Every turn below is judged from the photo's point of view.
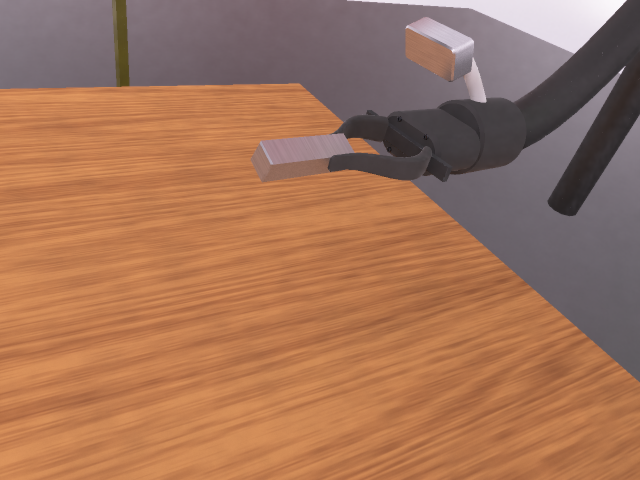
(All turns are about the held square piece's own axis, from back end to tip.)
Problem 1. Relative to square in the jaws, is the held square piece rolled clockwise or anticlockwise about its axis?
clockwise
